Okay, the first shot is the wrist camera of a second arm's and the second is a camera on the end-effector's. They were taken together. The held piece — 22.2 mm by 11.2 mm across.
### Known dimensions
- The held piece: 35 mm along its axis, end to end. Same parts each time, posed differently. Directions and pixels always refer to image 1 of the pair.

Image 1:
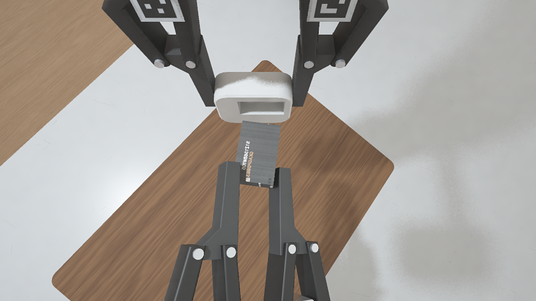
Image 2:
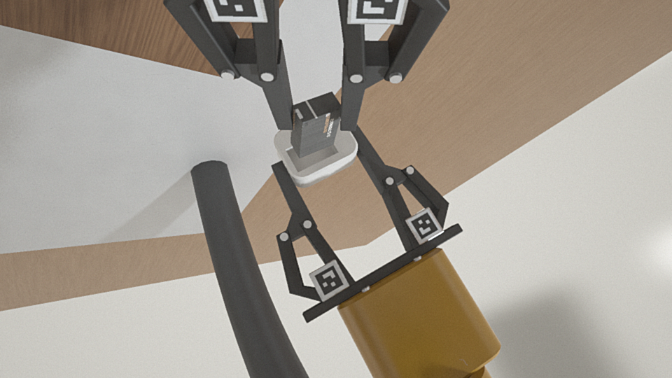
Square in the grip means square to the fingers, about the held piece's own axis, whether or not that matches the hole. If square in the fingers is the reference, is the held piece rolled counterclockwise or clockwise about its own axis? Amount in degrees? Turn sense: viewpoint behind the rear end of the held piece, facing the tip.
30° counterclockwise
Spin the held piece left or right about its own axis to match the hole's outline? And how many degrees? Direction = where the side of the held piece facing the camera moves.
0°
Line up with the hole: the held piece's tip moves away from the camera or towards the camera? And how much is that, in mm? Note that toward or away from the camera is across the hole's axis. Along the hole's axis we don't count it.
1.5 mm away

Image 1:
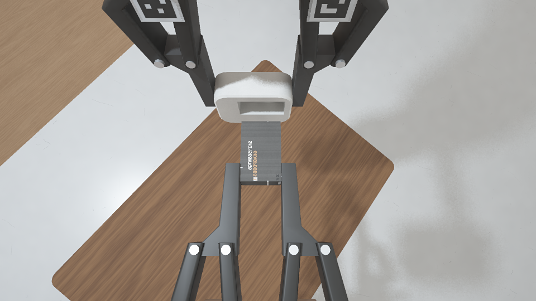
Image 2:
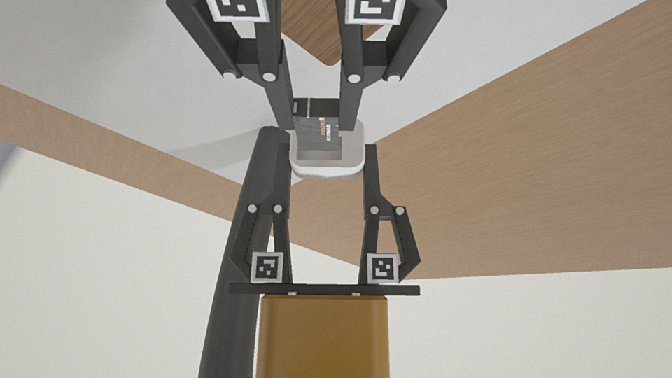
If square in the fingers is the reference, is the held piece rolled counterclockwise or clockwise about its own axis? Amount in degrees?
0°
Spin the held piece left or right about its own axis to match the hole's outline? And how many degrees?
0°
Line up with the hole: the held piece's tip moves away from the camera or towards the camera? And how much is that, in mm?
2.5 mm away

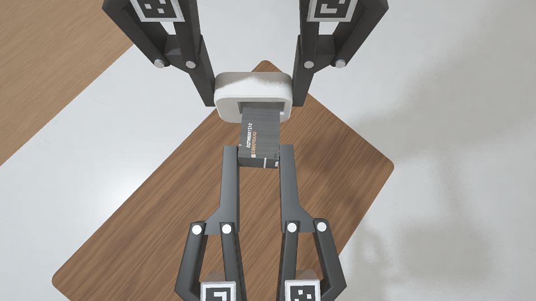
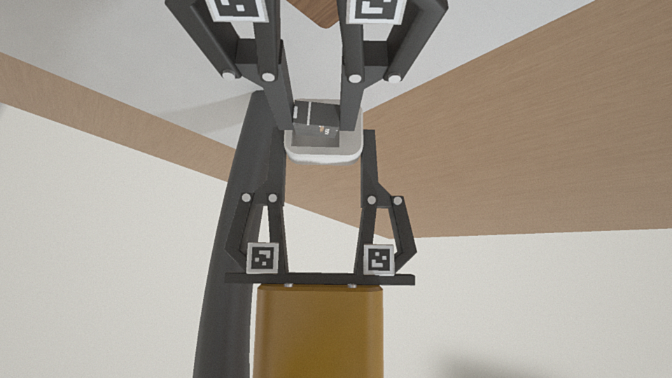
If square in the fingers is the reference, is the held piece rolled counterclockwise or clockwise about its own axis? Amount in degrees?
4° clockwise
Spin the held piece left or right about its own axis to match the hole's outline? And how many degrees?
3° left
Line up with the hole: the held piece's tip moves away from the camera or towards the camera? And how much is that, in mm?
3.0 mm towards

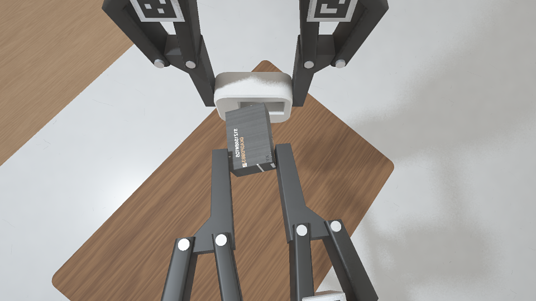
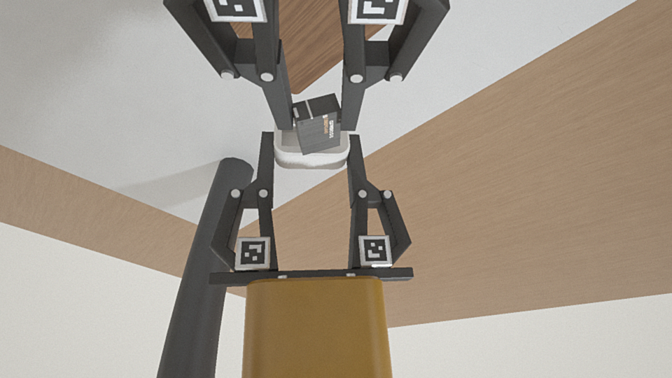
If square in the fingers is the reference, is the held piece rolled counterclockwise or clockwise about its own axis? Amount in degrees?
18° counterclockwise
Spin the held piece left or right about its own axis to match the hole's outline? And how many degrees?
14° right
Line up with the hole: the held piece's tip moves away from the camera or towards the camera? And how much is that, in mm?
11.0 mm away
